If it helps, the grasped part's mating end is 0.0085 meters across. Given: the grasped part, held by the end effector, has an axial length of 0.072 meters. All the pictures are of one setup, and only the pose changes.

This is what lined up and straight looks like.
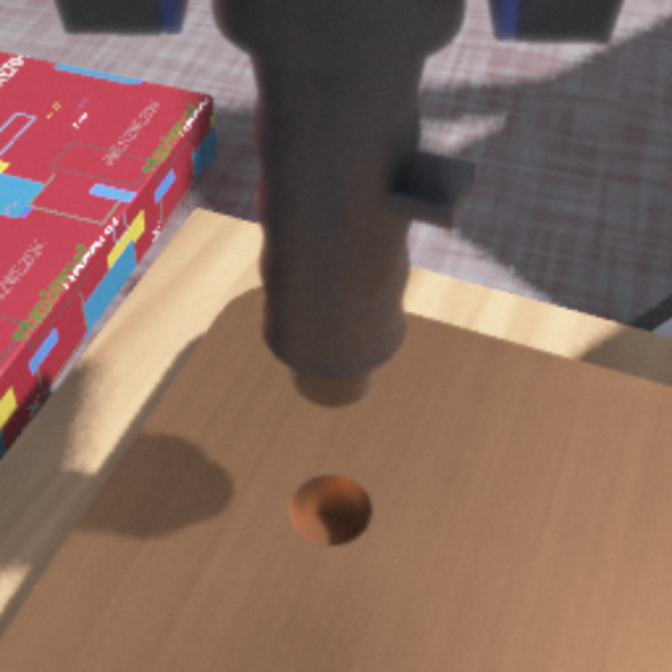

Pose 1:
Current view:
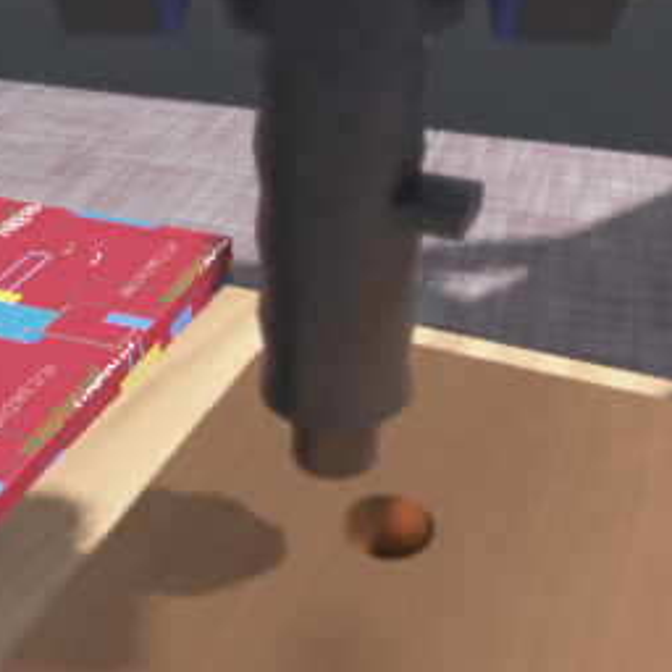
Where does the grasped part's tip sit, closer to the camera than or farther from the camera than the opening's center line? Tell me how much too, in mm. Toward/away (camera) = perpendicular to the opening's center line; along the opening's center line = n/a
Closer, 4.5 mm
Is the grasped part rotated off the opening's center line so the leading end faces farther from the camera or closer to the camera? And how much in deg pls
Farther, 1 degree
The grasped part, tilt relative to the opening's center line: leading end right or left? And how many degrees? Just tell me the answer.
0 degrees
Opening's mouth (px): [388, 526]
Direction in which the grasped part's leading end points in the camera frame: [-0.02, 0.91, 0.42]
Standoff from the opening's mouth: 12.7 mm

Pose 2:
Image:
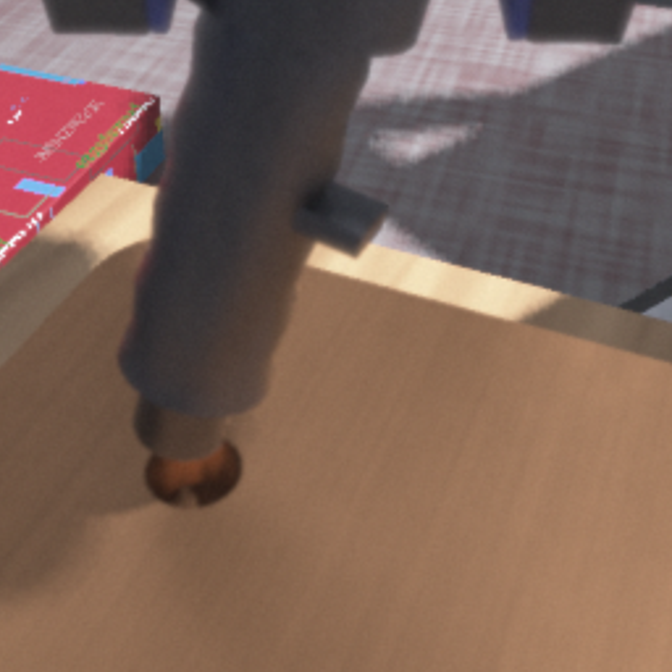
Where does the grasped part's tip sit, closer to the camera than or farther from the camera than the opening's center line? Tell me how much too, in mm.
Closer, 1.1 mm
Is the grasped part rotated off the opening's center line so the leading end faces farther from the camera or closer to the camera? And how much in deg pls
Closer, 5 degrees
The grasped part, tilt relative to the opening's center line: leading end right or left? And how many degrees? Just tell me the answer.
Left, 16 degrees
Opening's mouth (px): [194, 469]
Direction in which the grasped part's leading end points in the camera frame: [-0.28, 0.86, 0.42]
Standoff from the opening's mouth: 6.7 mm

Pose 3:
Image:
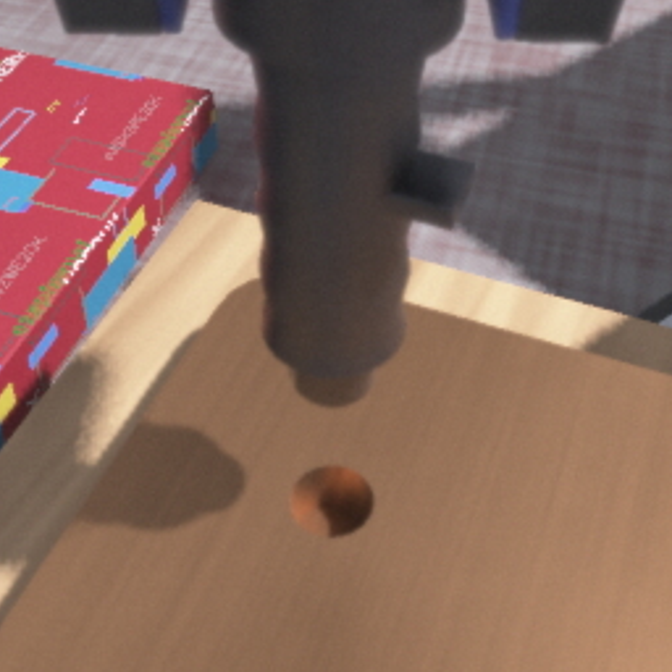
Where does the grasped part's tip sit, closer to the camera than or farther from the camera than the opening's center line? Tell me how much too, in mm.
Farther, 0.2 mm
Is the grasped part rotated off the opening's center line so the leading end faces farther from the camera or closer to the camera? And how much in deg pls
0 degrees
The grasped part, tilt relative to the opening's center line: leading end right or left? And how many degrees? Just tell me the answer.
0 degrees
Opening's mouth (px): [332, 500]
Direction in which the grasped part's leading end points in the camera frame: [-0.03, 0.78, 0.62]
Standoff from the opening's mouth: 20.4 mm

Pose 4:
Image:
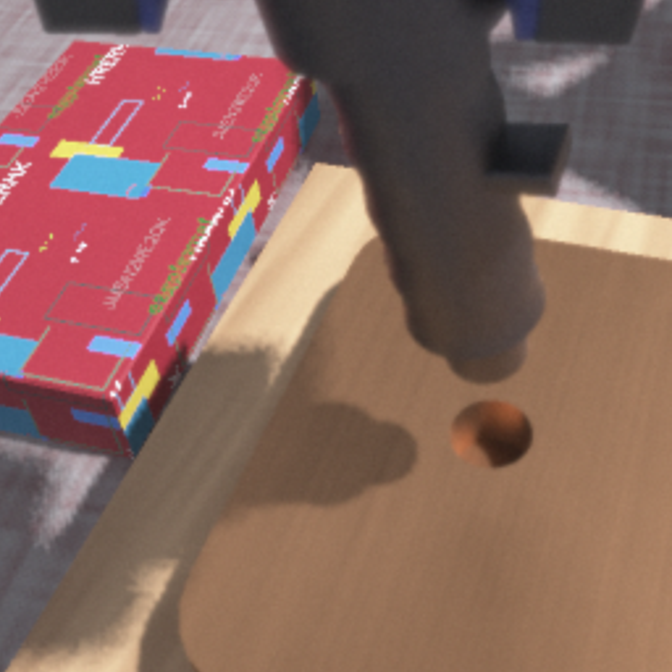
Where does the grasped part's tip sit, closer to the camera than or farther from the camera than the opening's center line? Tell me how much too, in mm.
Closer, 3.3 mm
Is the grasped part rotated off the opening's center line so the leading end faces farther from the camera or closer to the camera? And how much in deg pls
Farther, 2 degrees
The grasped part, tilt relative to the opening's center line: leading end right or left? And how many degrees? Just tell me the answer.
Right, 8 degrees
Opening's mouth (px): [491, 433]
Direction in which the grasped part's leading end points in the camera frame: [0.25, 0.73, 0.64]
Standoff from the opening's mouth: 17.6 mm

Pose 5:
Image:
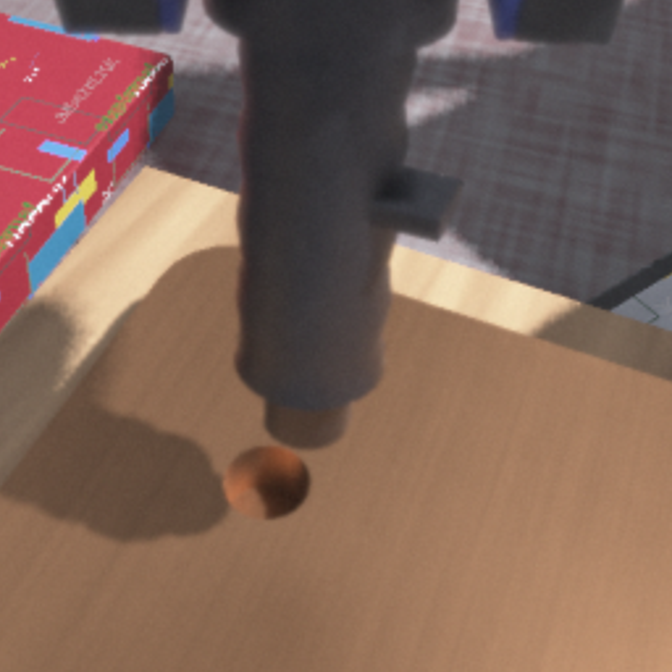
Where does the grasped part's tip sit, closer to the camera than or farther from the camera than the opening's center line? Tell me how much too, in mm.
Closer, 4.6 mm
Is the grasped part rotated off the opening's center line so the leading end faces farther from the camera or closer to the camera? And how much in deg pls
Closer, 9 degrees
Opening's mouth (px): [267, 481]
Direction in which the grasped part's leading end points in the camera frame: [-0.07, 0.86, 0.51]
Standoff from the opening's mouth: 16.8 mm

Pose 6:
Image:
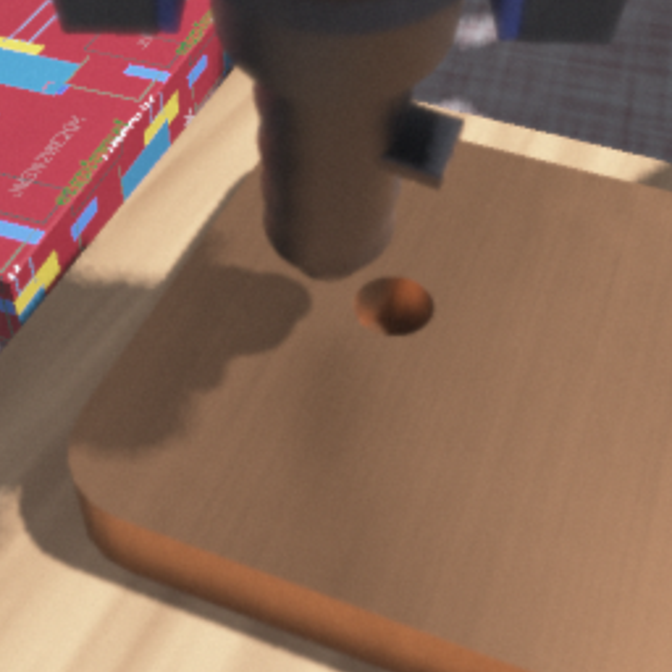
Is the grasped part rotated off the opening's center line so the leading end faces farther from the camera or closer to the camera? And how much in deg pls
Farther, 19 degrees
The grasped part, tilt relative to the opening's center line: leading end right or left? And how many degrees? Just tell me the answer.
Left, 1 degree
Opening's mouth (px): [393, 305]
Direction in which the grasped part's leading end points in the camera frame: [-0.04, 0.51, 0.86]
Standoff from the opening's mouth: 8.9 mm

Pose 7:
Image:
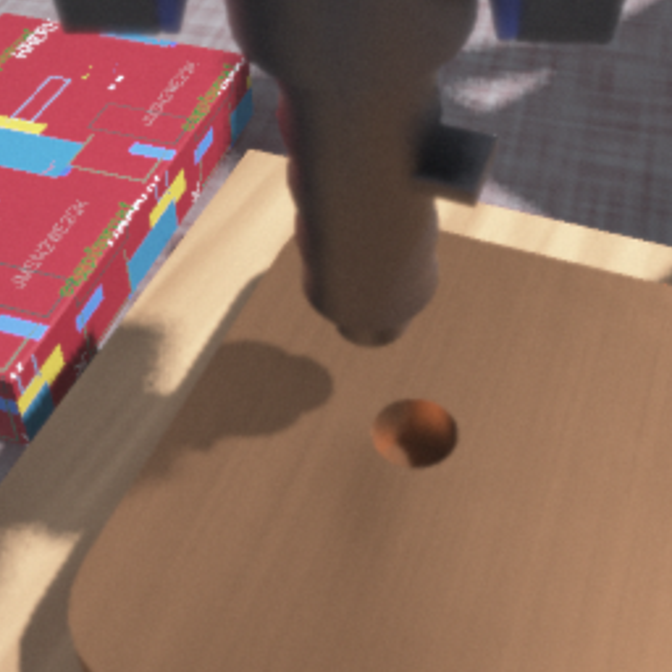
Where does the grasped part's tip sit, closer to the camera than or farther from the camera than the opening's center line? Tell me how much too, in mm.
Farther, 5.4 mm
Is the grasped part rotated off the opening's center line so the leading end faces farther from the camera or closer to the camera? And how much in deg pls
Farther, 10 degrees
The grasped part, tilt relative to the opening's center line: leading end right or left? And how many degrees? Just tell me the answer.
Right, 2 degrees
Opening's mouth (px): [415, 432]
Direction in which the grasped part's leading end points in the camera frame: [0.04, 0.66, 0.75]
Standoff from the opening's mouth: 12.1 mm
